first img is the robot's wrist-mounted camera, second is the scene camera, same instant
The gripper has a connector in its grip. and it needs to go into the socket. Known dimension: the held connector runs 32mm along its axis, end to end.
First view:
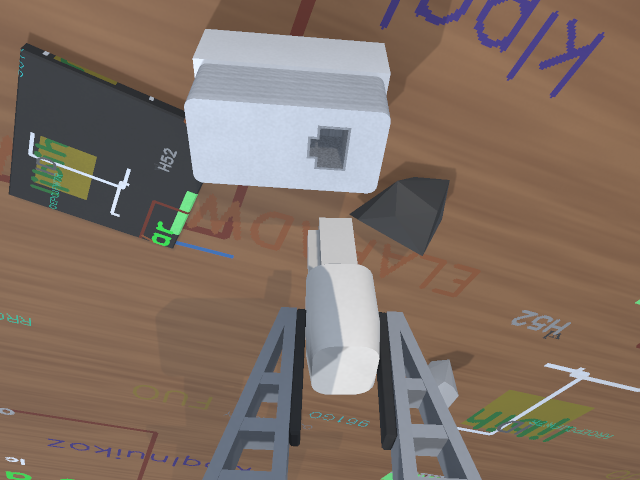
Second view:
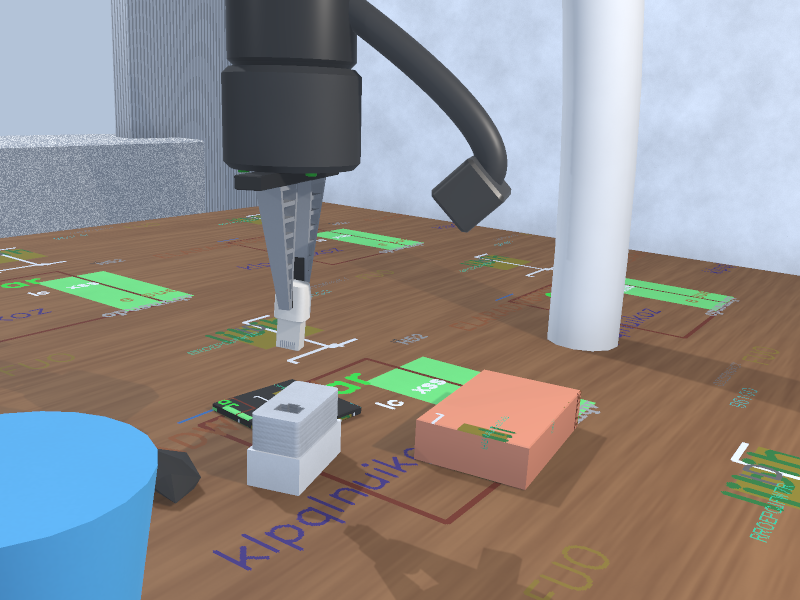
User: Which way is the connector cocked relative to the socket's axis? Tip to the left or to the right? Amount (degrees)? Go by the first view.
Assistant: 2° left
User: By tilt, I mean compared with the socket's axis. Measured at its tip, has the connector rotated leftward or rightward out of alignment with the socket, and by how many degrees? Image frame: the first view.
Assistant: Leftward, 2°
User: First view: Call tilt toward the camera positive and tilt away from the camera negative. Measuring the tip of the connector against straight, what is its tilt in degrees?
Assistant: -4°
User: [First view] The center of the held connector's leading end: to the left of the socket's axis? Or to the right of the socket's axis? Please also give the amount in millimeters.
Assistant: 0.0 mm
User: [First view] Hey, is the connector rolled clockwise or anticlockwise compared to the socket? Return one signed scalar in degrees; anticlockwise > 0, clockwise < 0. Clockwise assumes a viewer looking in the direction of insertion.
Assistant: 2
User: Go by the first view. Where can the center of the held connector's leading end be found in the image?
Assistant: [333, 238]
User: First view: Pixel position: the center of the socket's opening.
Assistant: [332, 149]
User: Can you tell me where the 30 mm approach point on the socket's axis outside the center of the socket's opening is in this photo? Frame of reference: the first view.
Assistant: [333, 231]
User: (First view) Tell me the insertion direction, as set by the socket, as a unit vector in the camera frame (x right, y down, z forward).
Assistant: [0.01, -0.71, 0.70]
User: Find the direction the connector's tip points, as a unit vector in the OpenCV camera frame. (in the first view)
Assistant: [-0.03, -0.66, 0.75]
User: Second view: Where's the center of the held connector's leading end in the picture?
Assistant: [289, 346]
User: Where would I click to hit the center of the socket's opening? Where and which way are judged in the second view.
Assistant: [289, 408]
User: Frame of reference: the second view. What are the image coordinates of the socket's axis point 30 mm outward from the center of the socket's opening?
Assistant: [290, 350]
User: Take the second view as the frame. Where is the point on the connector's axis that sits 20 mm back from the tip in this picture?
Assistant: [292, 307]
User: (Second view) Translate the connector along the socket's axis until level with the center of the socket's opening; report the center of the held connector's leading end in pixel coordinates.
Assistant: [288, 408]
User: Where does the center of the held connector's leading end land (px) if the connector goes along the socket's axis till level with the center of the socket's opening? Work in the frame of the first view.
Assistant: [332, 149]
